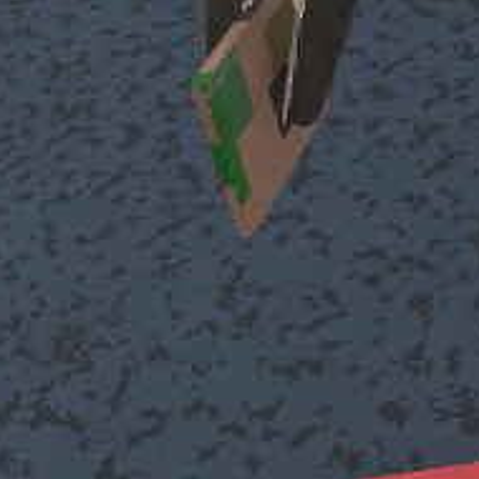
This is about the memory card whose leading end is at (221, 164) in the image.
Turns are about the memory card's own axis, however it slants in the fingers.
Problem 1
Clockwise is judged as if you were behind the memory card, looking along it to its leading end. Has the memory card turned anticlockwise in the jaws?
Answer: No
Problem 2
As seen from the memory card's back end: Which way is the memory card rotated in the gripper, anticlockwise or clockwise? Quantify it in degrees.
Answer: 18.8° clockwise
